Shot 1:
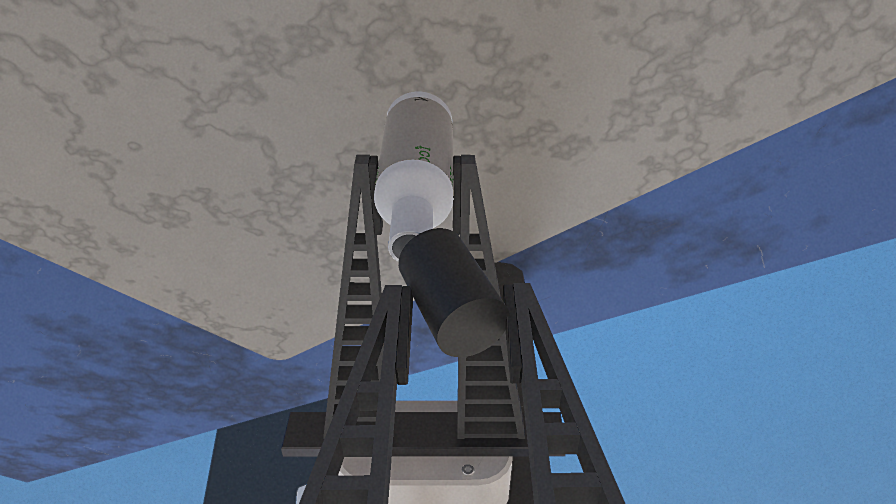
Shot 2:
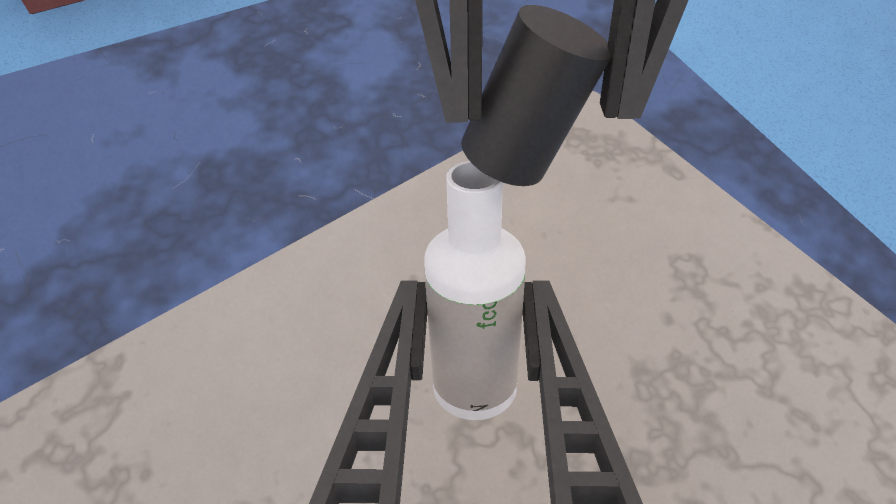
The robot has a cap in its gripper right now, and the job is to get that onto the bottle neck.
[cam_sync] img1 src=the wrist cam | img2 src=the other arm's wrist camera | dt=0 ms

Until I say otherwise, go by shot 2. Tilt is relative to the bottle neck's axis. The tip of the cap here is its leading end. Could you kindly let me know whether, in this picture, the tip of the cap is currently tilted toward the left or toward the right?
The tip is tilted toward the left.
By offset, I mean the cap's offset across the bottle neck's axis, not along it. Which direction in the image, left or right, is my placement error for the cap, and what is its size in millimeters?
Right, 5.2 mm
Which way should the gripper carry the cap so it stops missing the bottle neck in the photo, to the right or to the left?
It should carry it to the left.
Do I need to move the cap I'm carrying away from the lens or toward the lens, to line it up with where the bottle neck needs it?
I need to move it toward the lens.
